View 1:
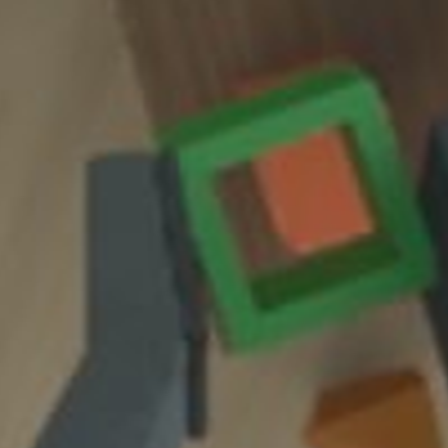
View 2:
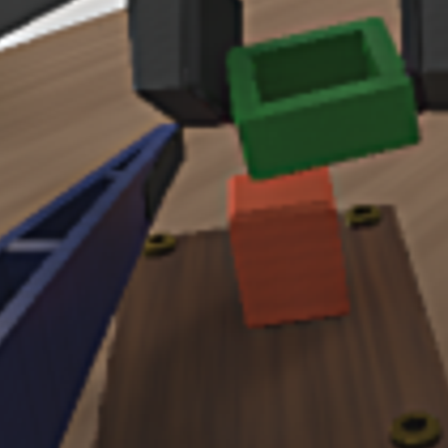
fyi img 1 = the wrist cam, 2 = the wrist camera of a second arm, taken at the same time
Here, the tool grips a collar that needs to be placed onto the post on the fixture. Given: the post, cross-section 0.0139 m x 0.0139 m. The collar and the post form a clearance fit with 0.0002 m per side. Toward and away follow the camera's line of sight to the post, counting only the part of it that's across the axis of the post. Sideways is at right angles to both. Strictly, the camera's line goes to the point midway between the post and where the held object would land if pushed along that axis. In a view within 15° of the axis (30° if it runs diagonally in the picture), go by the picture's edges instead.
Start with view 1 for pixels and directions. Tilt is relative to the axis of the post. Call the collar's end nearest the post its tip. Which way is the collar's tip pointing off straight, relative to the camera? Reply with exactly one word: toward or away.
away
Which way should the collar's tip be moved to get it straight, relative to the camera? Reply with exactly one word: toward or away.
toward
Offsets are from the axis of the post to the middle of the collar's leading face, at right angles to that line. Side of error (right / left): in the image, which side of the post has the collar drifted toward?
Left
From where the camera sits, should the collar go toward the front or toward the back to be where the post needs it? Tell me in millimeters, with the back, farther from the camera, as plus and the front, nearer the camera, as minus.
+7.3 mm
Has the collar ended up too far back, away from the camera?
No
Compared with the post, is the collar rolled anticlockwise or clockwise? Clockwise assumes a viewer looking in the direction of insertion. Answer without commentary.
Anticlockwise
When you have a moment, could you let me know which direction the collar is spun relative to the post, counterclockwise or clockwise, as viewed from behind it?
Counterclockwise
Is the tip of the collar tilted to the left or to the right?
The tip is tilted to the left.
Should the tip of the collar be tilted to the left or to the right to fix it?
The tip should be tilted to the right.
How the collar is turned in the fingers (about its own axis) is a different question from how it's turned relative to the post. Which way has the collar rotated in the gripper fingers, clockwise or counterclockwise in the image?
Counterclockwise
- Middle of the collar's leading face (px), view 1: x=282, y=192
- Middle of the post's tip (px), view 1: x=339, y=182
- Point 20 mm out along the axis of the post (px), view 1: x=395, y=274
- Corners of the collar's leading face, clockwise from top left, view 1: x=150, y=132, x=345, y=59, x=412, y=251, x=220, y=324
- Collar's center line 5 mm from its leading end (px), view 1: x=296, y=207
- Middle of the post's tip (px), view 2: x=279, y=186
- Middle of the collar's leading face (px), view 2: x=325, y=124
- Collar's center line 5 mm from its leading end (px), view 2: x=317, y=88
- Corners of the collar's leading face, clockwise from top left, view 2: x=239, y=106, x=390, y=71, x=423, y=144, x=250, y=185
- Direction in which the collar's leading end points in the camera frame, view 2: [0.14, 0.85, 0.51]
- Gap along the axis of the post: 10.1 mm
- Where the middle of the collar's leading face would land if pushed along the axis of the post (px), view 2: x=335, y=198
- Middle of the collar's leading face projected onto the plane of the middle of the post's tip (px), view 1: x=262, y=151
